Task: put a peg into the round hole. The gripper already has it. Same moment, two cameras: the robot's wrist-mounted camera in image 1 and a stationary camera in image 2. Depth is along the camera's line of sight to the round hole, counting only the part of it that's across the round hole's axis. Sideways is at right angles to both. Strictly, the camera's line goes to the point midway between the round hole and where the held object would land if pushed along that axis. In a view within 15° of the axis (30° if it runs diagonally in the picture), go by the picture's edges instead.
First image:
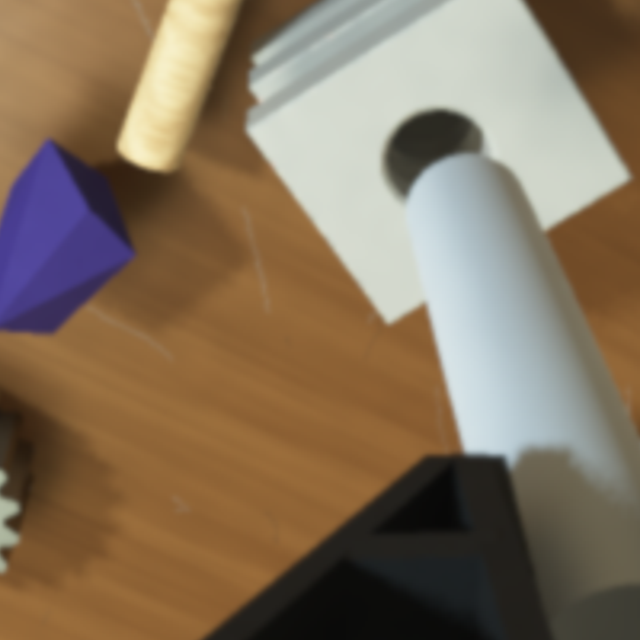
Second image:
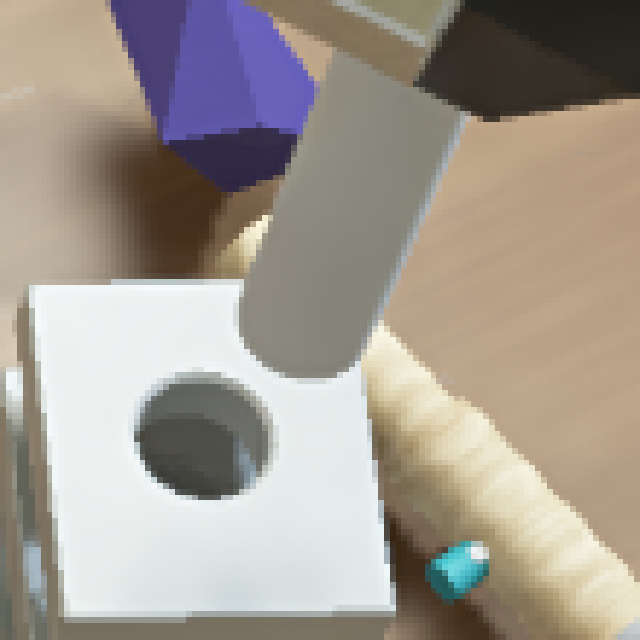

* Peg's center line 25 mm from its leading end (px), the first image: [506, 320]

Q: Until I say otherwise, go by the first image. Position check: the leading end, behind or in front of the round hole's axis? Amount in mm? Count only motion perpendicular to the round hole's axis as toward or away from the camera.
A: In front, 4.5 mm
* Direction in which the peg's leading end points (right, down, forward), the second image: [-0.03, 0.45, 0.89]
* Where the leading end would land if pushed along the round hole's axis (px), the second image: [248, 459]

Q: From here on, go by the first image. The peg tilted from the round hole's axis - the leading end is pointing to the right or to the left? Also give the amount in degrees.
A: Left, 1.1°

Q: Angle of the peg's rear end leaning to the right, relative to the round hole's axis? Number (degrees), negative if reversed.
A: 1.1
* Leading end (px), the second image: [303, 320]
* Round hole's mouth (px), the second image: [203, 436]
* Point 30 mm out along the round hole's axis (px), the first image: [469, 264]
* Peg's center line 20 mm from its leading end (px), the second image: [347, 213]
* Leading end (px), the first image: [467, 211]
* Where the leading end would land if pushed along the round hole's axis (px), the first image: [439, 123]
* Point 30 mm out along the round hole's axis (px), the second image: [261, 282]
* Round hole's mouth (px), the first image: [439, 161]

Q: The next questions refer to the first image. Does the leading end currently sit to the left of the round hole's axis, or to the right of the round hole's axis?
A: Right

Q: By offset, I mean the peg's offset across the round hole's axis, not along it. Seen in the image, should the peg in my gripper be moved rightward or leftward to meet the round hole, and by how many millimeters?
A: Leftward, 1.3 mm

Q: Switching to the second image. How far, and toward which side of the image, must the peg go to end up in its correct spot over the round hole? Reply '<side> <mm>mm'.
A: left 4.7mm
